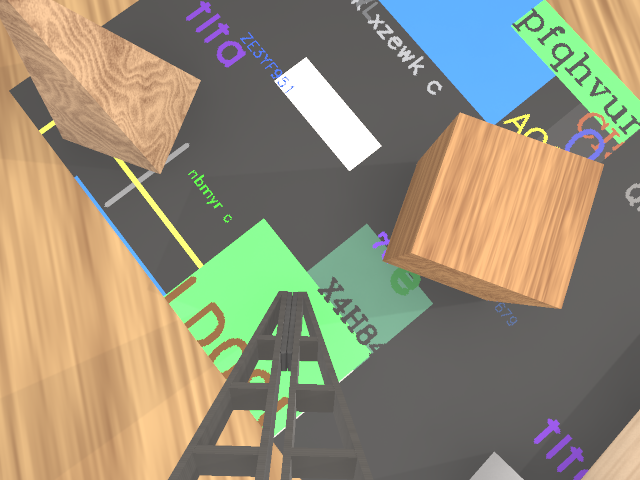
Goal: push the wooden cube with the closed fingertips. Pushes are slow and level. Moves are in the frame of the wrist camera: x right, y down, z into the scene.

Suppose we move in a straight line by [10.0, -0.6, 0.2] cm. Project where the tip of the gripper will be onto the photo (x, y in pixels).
[514, 287]

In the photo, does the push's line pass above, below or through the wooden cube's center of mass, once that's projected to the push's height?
Below it

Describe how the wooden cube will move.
It slides, and turns counterclockwise by about 15° (seen from above).

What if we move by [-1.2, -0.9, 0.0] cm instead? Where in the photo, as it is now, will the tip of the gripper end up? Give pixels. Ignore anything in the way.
[265, 280]

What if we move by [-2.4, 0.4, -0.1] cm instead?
[238, 310]

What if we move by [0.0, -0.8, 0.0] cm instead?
[293, 283]
